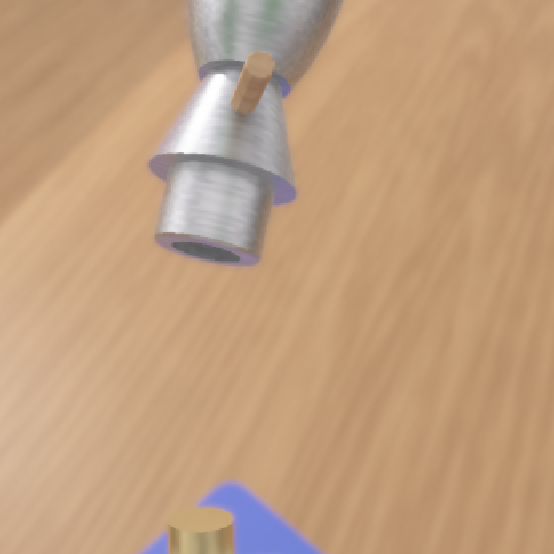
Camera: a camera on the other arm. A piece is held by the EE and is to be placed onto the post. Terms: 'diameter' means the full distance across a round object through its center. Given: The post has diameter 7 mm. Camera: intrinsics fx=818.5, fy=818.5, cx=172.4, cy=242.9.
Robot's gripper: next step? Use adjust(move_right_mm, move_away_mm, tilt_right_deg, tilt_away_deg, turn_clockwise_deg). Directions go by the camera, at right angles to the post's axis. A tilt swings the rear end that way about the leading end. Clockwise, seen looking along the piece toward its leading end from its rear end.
adjust(-1.7, -2.4, -15, -15, 0)
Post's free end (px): (200, 518)
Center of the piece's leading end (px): (205, 252)
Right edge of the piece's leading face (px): (260, 263)
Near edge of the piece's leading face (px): (209, 240)
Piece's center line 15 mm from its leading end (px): (234, 121)
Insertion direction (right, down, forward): [0.04, 1.00, 0.05]
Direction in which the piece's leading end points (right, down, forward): [-0.22, 0.95, -0.20]
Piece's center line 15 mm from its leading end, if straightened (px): (200, 110)
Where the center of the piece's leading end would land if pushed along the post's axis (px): (215, 509)
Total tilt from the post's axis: 20.9°
